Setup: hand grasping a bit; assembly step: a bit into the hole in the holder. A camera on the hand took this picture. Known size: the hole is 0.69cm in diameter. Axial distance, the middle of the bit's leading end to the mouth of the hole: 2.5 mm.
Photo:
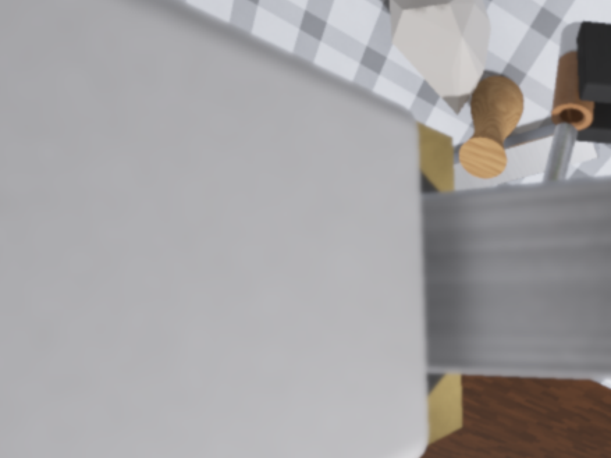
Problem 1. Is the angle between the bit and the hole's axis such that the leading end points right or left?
right

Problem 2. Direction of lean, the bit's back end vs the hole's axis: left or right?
left

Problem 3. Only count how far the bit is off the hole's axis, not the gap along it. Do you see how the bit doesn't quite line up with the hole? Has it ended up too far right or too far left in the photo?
It's ended up too far left.

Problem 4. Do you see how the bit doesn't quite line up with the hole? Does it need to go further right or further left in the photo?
It needs to go further right.

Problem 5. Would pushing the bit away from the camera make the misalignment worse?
Yes

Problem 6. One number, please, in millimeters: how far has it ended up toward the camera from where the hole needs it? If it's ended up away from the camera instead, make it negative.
-1.7 mm

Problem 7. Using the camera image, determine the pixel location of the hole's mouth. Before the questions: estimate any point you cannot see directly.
[571, 117]

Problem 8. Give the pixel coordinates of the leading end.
[567, 128]

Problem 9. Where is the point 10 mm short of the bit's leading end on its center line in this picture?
[559, 158]

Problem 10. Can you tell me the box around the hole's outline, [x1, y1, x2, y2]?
[559, 109, 583, 125]

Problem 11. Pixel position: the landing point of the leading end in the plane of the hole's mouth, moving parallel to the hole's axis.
[567, 121]

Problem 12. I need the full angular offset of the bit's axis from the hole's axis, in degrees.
7°
